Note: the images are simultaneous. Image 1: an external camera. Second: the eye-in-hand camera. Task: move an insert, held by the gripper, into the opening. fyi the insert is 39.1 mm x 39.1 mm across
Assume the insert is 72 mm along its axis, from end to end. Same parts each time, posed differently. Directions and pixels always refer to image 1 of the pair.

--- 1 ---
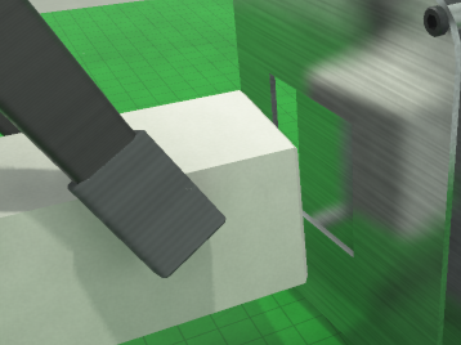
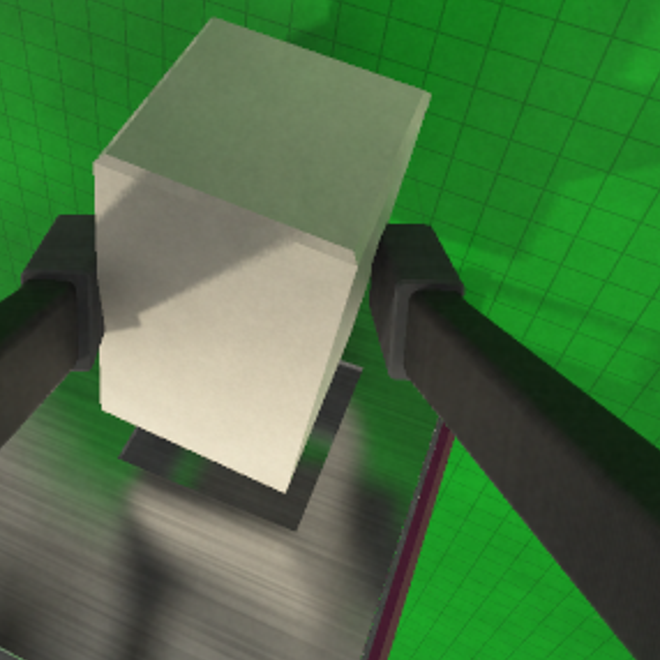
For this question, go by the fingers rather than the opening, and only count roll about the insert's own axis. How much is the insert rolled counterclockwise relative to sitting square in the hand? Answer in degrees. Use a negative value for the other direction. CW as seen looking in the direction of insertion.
-22

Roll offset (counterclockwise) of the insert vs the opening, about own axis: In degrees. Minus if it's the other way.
1

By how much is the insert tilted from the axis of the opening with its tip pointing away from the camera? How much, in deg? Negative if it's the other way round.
-8
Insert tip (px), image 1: [275, 182]
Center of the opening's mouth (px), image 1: [310, 163]
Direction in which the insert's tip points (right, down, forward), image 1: [0.87, -0.24, 0.44]
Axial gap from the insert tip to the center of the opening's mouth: 12.5 mm

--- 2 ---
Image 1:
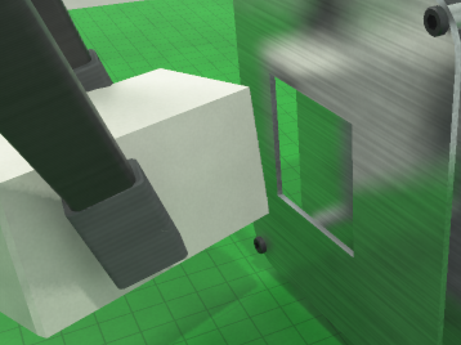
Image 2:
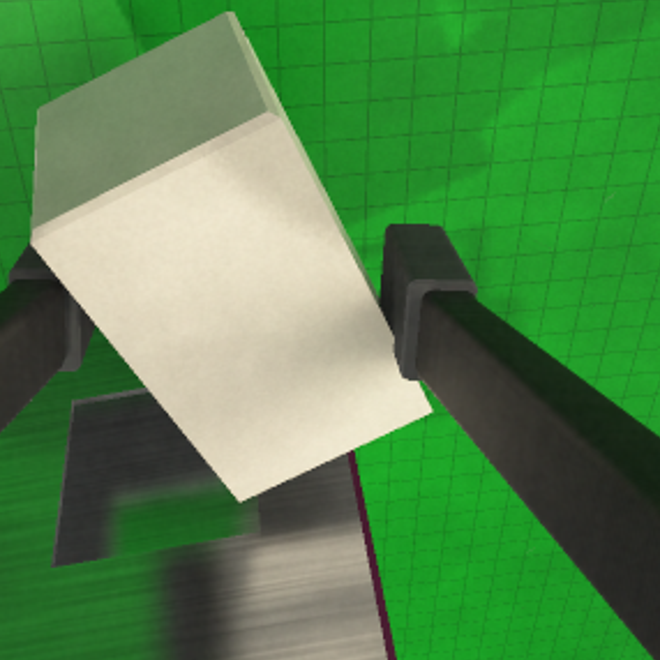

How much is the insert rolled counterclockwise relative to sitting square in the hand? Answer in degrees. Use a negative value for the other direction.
12

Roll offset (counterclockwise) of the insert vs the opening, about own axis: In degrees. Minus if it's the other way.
7

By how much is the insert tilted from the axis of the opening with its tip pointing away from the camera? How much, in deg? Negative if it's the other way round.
13
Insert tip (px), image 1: [217, 138]
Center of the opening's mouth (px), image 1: [310, 163]
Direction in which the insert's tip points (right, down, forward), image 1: [0.59, -0.38, 0.71]
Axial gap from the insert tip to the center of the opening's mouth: 11.3 mm

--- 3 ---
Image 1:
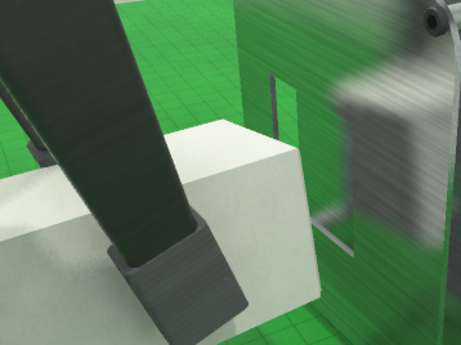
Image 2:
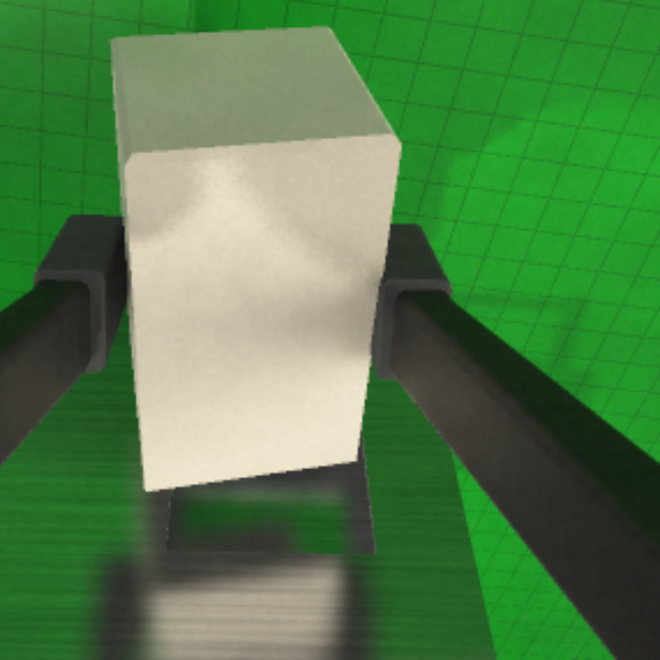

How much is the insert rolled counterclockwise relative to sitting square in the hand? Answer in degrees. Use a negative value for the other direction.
11

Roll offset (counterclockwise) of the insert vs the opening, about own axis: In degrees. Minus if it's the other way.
11

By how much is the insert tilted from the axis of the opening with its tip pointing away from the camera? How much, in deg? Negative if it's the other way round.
0
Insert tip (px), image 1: [273, 203]
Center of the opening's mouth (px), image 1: [310, 163]
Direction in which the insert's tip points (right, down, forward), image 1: [0.77, -0.29, 0.56]
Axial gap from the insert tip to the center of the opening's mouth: 16.3 mm
